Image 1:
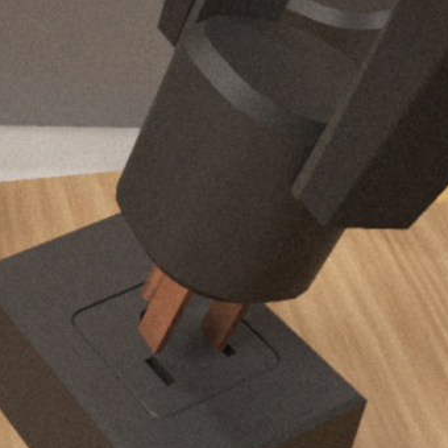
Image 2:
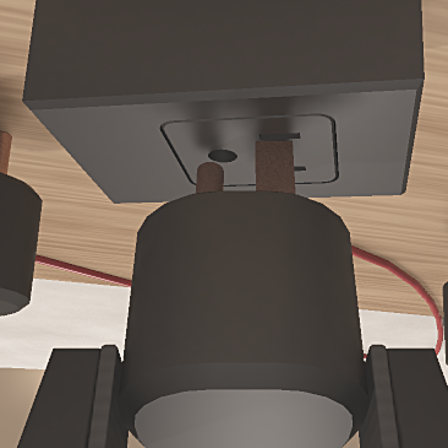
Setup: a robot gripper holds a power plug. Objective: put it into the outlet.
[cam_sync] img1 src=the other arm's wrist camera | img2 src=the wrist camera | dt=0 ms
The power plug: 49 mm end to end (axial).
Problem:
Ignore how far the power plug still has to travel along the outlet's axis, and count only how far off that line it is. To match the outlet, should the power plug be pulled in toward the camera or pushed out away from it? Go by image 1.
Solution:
Pulled in
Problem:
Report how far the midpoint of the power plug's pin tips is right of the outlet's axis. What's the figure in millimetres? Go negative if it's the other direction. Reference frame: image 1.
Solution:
-1.4
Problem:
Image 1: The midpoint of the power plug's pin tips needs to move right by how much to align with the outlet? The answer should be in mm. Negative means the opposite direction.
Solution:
1.4
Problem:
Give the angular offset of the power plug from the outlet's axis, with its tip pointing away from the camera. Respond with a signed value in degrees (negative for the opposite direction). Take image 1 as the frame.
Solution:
-8.3
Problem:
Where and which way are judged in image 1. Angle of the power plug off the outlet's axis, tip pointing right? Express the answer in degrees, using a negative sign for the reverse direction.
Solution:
-17.5
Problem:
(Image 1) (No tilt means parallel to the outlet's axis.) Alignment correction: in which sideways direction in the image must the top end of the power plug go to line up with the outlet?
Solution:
Left
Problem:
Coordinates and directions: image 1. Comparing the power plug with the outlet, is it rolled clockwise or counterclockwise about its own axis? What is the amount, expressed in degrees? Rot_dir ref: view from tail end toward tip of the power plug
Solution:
8.9 degrees clockwise
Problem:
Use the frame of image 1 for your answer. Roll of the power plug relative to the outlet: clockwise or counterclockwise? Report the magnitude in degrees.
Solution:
8.9 degrees clockwise
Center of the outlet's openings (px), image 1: [173, 338]
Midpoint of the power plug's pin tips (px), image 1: [166, 320]
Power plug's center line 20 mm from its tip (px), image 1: [214, 229]
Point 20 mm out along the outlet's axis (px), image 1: [183, 251]
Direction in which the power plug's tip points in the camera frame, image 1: [-0.30, 0.70, 0.65]
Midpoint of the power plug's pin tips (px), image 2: [243, 169]
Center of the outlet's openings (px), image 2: [255, 154]
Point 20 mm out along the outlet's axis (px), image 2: [251, 262]
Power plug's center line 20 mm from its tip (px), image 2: [243, 260]
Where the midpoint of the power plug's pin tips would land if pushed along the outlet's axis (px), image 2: [244, 155]
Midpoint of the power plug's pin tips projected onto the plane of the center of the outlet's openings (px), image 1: [165, 331]
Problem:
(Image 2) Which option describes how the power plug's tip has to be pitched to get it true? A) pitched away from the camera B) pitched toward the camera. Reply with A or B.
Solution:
B
